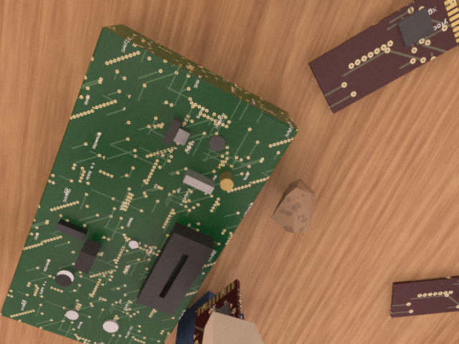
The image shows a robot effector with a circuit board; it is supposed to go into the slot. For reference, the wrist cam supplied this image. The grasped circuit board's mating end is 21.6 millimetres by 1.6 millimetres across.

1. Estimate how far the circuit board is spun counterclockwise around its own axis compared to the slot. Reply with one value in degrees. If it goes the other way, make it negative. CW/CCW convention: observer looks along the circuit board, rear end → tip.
-18

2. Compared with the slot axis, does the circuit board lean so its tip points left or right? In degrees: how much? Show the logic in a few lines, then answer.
Tip at (217, 295)
10 mm back along its center line: (217, 315)
If it were straight, that would be at (217, 315)
The difference has a component of 0.0 px right
At about 2.82 px/mm, that's 0.0 / 2.82 = 0.0 mm
Its rear end leans asin(0.0 / 10) = 0° that way
So: 0°

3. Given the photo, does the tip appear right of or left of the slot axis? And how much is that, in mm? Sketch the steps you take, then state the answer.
Tip at (217, 295), slot at (173, 276)
Gap along the axis ≈ 0.5 mm
Pushed straight in, it lands at (217, 294)
Its miss has a component of 45.8 px right
Scale that way ≈ 2.67 px/mm
Offset = 45.8 / 2.67 = 17.2 mm
So: right, 17.2 mm

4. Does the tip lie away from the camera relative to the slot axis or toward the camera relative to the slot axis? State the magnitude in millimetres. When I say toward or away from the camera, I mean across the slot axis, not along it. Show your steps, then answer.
Tip at (217, 295), slot at (173, 276)
Gap along the axis ≈ 0.5 mm
Pushed straight in, it lands at (217, 294)
Its miss has a component of 14.3 px away from the camera
Scale that way ≈ 2.09 px/mm
Offset = 14.3 / 2.09 = 6.8 mm
So: away, 6.8 mm
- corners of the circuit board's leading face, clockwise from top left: (196, 309), (236, 278), (239, 280), (199, 312)
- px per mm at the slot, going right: 2.7
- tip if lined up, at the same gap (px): (173, 277)
